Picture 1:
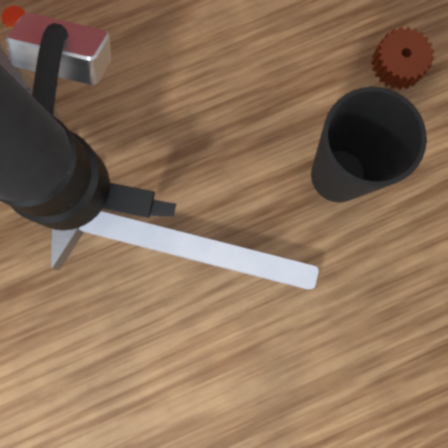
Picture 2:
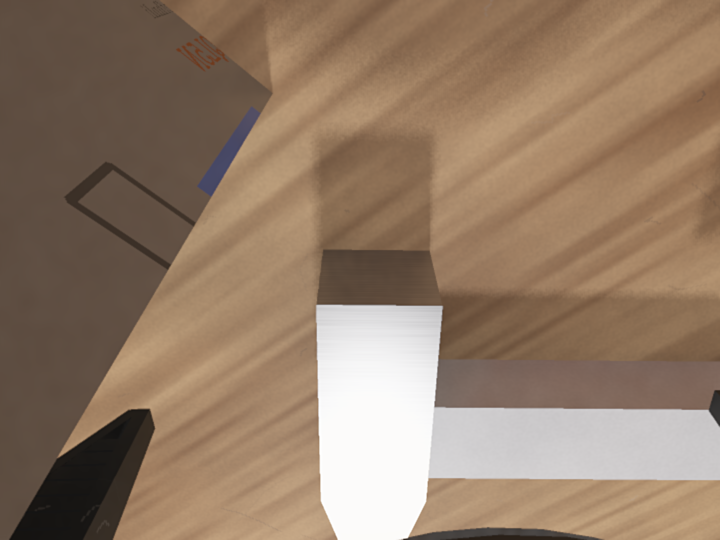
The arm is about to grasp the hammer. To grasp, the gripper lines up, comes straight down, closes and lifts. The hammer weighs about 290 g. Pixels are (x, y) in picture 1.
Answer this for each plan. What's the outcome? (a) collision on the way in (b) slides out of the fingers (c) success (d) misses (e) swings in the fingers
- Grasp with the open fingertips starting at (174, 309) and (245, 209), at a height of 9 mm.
e
